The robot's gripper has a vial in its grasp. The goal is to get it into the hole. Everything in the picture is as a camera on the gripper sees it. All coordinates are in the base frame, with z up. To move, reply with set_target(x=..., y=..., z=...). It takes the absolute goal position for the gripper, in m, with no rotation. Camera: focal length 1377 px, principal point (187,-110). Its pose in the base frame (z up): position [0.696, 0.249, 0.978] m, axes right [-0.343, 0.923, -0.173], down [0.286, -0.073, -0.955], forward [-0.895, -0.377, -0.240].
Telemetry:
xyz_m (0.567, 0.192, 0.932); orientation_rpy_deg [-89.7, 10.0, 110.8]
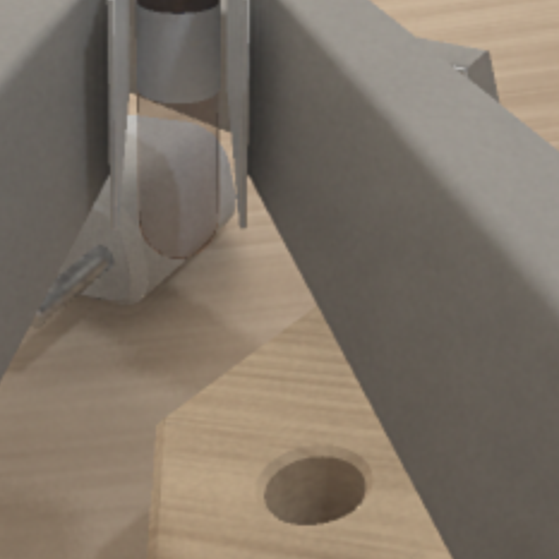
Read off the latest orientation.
[-89.7, 10.0, 110.8]
